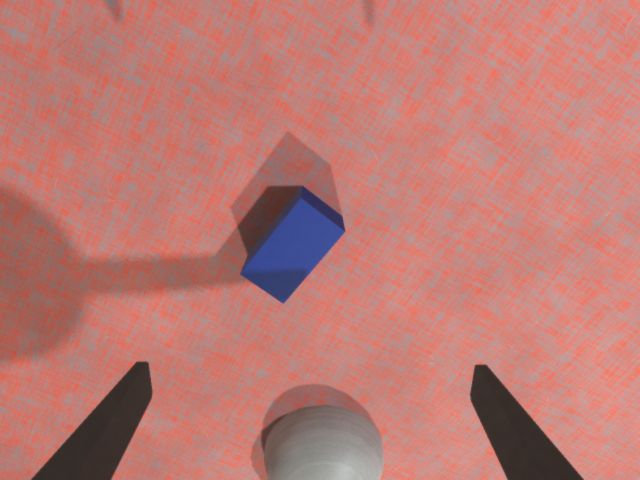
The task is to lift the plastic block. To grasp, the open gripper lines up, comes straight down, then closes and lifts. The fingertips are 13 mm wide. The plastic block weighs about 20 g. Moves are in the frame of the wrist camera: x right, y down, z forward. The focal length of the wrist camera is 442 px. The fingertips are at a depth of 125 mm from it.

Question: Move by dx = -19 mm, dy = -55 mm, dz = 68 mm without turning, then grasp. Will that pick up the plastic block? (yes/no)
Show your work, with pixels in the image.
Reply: Open fingertips: (167, 202) and (375, 205)
Their height above the table: 10 mm
Way in: clear.
The fingers overlap it by 12 mm from their tips.
They meet a corner or a slope.
That's too steep for friction to hold.
Answer: no

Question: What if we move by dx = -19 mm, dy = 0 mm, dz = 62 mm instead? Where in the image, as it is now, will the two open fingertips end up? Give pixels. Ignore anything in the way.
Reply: (161, 331) and (376, 333)

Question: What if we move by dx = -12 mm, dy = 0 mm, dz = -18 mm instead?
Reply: (70, 400) and (447, 403)

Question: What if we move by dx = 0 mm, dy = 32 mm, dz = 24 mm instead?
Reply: (177, 449) and (448, 451)

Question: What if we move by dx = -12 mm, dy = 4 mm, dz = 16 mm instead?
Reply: (131, 373) and (416, 375)
